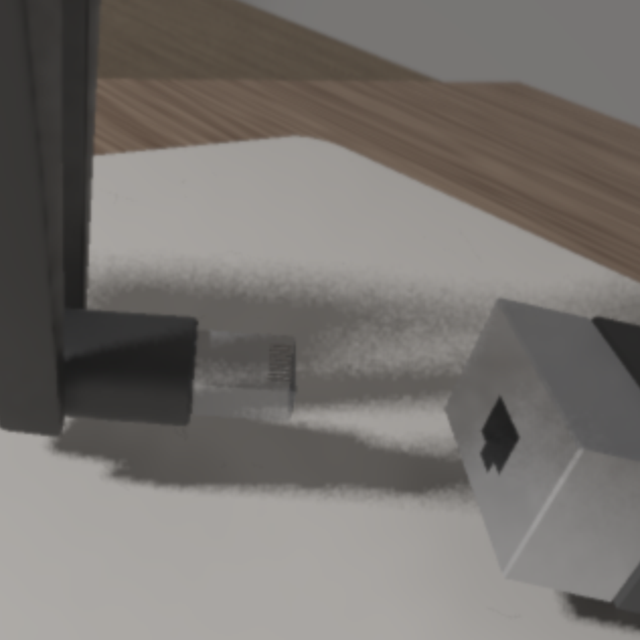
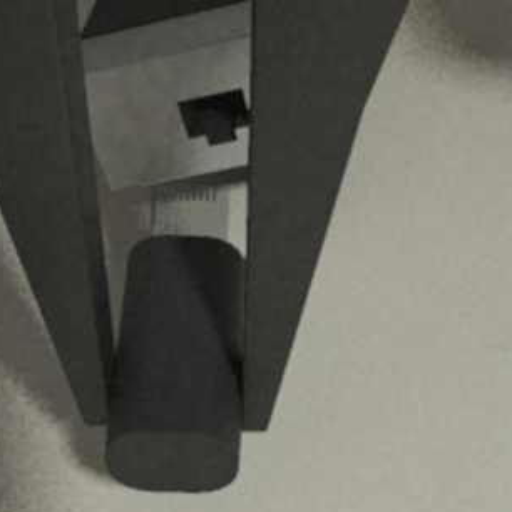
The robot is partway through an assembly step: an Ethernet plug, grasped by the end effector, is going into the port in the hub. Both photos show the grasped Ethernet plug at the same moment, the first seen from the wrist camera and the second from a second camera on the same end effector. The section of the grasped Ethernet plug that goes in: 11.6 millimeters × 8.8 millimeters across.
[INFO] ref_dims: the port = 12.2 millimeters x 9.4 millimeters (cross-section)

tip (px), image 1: (293, 378)
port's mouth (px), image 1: (499, 434)
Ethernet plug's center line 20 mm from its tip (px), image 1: (161, 369)
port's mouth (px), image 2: (214, 113)
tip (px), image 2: (192, 200)
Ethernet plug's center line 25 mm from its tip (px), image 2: (183, 316)
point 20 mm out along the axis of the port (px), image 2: (204, 167)
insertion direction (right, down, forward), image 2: [0.03, -0.70, 0.71]
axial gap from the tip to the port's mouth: 33 mm
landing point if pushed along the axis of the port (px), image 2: (210, 107)
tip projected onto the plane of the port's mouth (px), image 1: (502, 425)
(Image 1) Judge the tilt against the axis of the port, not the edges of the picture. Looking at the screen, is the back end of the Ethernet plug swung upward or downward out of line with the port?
downward
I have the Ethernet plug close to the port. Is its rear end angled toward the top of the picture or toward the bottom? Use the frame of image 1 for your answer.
Bottom
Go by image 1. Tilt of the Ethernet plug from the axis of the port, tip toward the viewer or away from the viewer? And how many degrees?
5° toward
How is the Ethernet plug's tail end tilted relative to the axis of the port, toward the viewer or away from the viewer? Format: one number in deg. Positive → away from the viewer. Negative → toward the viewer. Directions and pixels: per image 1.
5
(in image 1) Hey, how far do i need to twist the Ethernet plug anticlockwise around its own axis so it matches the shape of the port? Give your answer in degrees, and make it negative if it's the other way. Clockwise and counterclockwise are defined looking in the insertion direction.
16
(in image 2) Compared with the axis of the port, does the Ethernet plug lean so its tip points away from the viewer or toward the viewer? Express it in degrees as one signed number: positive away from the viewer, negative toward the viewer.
-9
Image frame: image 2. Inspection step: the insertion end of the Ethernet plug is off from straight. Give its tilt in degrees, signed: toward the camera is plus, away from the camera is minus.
9°
